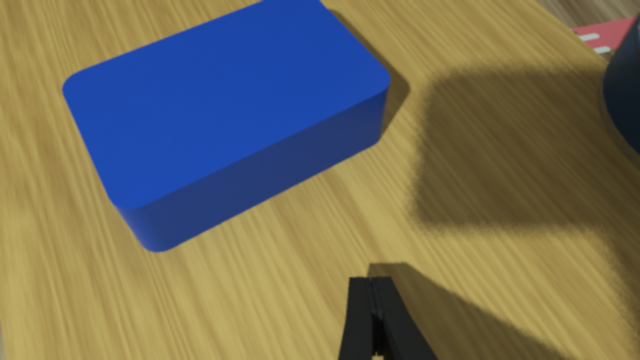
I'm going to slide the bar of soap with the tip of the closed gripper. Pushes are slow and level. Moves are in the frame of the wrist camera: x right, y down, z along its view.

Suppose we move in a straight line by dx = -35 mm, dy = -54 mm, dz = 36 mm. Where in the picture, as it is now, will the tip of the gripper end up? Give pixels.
(256, 111)

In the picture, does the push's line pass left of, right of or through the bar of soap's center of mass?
Right of it

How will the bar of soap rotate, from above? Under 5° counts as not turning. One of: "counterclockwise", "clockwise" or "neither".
counterclockwise
